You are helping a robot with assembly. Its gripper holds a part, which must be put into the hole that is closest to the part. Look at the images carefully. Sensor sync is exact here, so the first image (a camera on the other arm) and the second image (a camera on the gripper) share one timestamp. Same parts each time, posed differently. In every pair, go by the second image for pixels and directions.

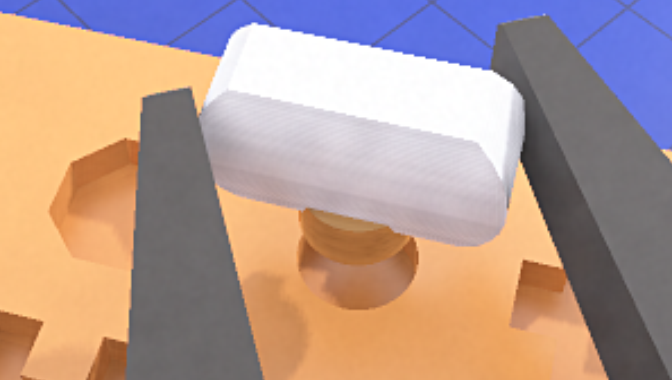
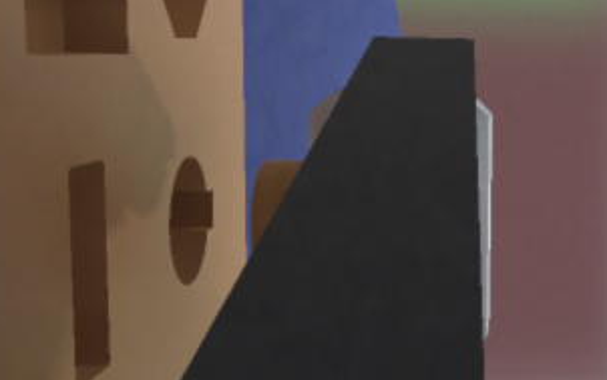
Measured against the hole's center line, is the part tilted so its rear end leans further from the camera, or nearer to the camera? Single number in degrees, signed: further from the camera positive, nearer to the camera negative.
0

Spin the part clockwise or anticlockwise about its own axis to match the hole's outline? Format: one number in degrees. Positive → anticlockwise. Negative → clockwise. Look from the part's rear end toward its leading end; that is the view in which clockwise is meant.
0

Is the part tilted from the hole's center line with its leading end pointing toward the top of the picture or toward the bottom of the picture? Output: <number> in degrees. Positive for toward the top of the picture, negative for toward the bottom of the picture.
0

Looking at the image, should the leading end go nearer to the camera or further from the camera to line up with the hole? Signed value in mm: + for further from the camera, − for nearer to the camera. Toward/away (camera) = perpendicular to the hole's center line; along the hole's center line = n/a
-0.4
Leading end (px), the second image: (264, 218)
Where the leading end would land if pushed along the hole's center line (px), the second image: (190, 217)
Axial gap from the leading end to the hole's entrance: 11.4 mm

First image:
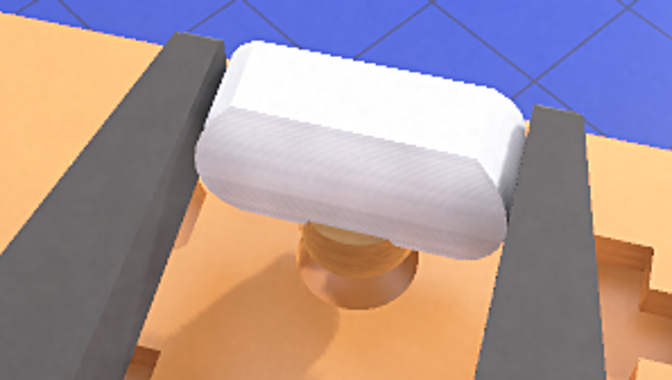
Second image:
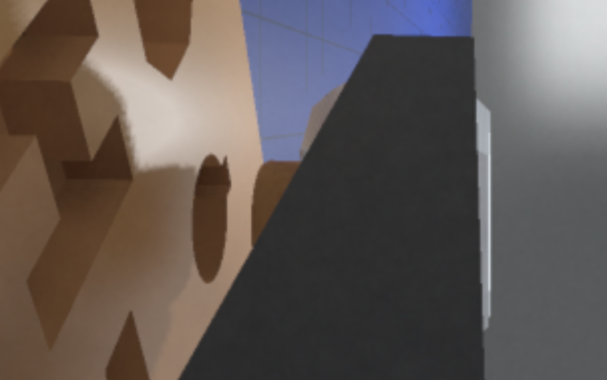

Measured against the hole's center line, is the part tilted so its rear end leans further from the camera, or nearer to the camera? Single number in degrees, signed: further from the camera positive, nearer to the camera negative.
0

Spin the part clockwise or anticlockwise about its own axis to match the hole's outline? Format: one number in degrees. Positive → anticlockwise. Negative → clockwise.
0

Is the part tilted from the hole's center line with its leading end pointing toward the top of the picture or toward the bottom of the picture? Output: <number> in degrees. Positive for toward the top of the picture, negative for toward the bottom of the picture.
0

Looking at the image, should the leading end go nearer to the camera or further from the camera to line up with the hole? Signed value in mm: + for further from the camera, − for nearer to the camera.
0.0
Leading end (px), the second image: (264, 219)
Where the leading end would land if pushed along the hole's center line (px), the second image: (210, 218)
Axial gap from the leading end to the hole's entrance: 8.3 mm
